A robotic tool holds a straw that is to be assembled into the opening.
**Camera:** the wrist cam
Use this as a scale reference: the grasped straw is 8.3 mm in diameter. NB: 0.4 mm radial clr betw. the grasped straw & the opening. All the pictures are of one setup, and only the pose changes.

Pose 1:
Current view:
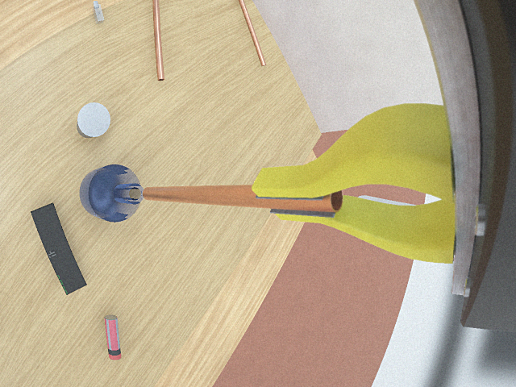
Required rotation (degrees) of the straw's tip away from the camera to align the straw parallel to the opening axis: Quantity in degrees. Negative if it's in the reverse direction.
0
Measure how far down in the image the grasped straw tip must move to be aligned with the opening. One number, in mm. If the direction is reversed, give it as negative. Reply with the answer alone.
0.3
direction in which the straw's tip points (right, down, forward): [-0.72, -0.01, 0.69]

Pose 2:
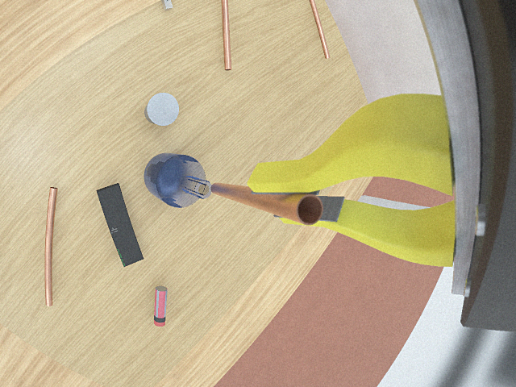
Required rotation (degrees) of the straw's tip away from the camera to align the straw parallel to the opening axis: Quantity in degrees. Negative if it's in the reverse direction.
-18
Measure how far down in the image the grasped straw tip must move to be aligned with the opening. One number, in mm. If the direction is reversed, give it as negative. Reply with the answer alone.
3.7
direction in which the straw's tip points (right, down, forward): [-0.34, -0.06, 0.94]

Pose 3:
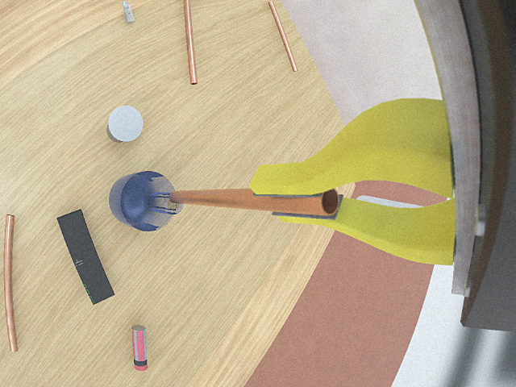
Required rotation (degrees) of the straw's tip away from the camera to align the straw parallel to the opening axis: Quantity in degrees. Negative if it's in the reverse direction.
-6
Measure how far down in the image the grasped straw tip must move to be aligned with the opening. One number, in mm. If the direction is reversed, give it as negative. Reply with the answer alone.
4.4
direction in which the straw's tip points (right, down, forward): [-0.59, 0.00, 0.80]

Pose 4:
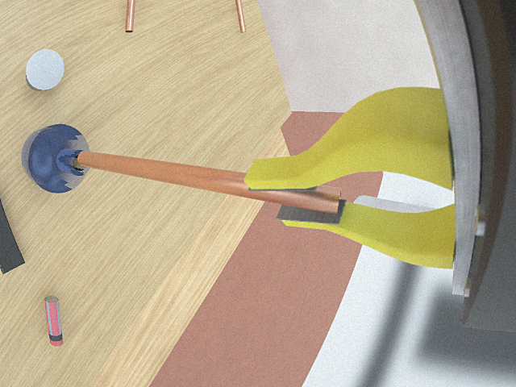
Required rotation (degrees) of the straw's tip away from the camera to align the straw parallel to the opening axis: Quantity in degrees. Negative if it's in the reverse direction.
14
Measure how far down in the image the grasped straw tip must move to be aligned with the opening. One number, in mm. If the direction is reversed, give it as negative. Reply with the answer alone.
2.7
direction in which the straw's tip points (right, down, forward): [-0.93, -0.17, 0.33]
